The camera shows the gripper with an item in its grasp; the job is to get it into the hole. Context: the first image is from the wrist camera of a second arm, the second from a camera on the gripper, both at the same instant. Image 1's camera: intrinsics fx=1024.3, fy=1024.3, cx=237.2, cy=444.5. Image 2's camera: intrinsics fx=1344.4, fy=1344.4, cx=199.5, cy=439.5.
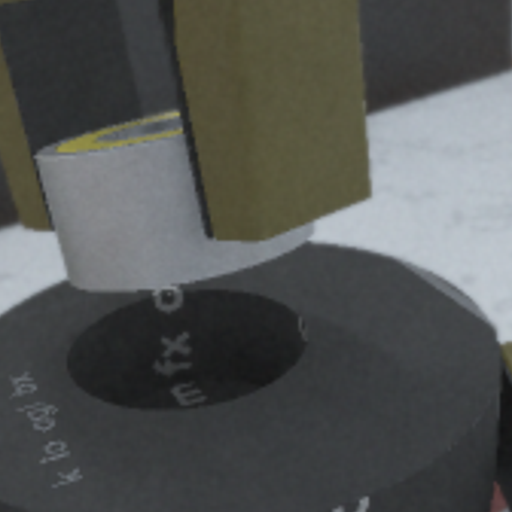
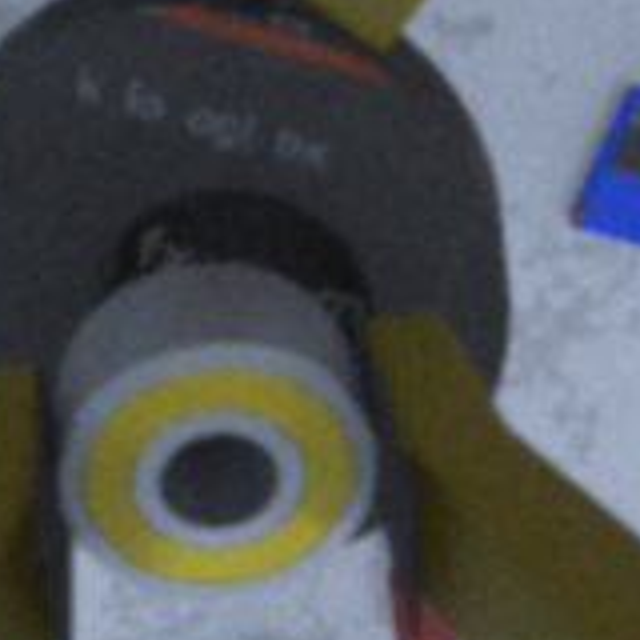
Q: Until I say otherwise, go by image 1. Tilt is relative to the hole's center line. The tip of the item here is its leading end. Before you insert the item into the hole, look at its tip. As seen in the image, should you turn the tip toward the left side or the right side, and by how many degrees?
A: The left side, 4.5 degrees
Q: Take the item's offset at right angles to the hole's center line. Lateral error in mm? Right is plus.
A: 2 mm
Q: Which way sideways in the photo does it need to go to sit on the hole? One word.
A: left
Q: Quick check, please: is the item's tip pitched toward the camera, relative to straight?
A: Yes
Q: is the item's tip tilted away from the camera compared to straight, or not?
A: no
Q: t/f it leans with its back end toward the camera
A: false
